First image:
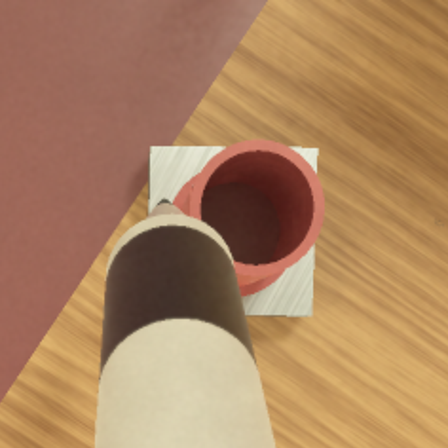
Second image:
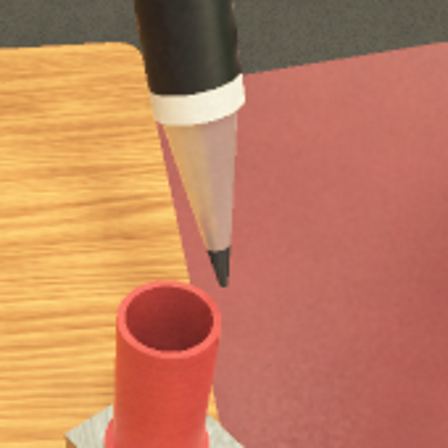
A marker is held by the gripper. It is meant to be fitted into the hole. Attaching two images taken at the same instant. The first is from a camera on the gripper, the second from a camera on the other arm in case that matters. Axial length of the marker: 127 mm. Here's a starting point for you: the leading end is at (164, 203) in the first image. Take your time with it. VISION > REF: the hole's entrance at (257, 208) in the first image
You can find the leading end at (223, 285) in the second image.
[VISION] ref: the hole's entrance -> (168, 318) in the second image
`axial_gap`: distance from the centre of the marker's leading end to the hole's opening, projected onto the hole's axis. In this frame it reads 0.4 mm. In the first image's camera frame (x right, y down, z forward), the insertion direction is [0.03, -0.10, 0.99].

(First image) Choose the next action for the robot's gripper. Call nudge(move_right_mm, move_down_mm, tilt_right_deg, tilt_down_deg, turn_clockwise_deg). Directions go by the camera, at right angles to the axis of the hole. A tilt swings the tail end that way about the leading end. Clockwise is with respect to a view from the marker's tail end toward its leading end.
nudge(14.3, 0.6, 1, -20, 0)
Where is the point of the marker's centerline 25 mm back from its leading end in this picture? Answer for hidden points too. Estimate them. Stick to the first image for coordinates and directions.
(167, 248)
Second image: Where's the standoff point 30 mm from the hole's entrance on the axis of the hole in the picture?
(180, 202)
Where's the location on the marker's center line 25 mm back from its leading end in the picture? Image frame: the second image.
(207, 173)
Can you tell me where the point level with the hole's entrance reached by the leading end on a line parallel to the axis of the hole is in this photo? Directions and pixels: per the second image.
(223, 287)
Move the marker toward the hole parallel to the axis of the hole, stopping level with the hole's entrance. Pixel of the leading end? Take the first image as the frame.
(164, 204)
